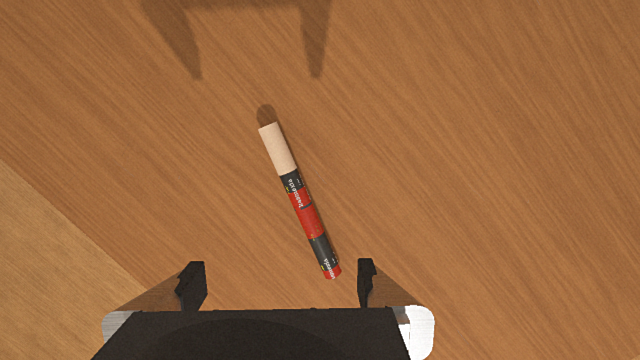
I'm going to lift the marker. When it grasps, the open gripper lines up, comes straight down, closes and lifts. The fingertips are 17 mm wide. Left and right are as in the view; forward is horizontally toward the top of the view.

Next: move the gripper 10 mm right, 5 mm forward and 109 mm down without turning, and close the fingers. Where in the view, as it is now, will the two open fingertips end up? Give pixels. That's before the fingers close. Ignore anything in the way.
(262, 204) and (353, 202)

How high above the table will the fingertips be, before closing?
5 mm

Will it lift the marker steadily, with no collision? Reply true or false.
true

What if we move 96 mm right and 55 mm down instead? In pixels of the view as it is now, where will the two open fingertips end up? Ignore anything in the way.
(375, 234) and (487, 232)

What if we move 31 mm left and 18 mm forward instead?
(140, 246) and (294, 243)

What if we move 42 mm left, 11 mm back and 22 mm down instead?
(149, 276) and (281, 273)

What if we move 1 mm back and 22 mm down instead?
(220, 259) and (352, 257)
